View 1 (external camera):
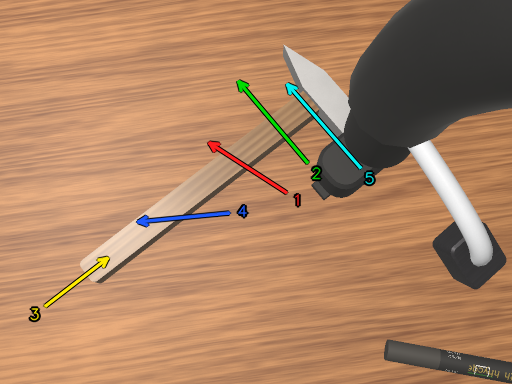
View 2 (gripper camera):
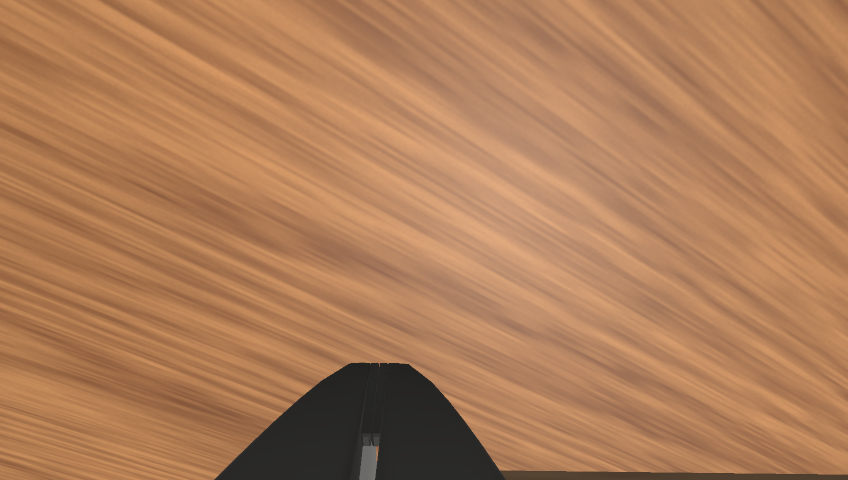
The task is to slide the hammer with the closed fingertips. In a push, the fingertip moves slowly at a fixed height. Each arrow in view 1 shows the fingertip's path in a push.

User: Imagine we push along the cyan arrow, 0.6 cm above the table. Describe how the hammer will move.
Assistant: It slides, and turns counterclockwise by about 25° (seen from above).
